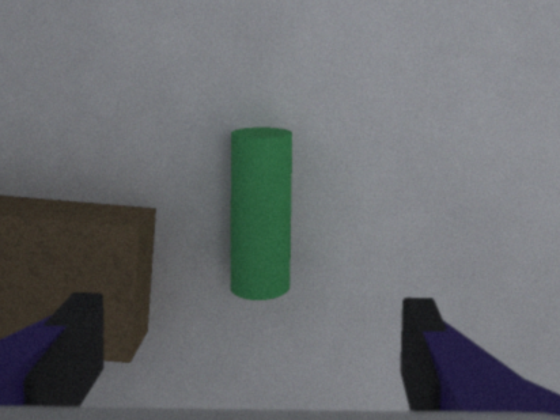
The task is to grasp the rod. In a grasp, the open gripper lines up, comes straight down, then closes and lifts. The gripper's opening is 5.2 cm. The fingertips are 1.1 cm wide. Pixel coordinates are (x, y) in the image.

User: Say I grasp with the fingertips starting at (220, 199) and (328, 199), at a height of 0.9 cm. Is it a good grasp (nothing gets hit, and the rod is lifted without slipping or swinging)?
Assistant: Yes
